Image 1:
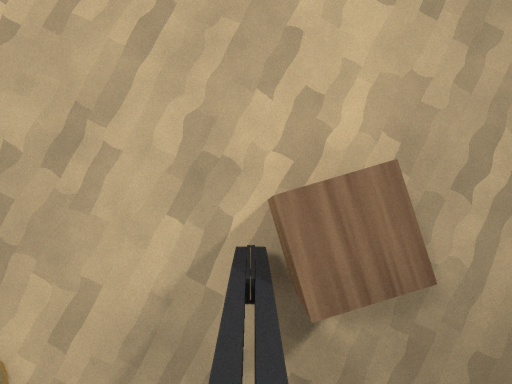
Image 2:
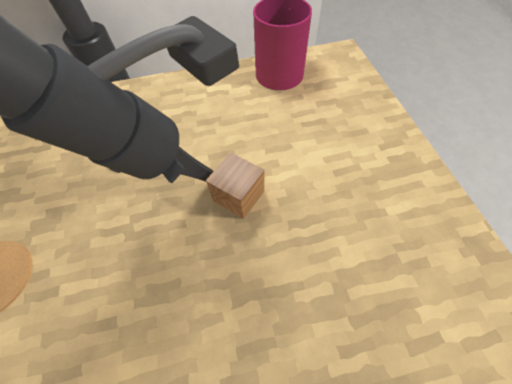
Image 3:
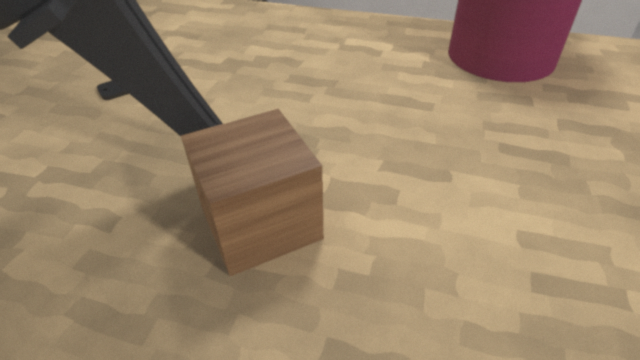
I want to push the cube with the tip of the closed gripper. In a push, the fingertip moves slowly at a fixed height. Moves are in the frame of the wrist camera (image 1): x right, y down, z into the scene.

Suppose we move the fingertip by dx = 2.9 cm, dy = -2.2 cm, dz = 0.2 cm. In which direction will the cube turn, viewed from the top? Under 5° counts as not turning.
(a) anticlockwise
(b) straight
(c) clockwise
c
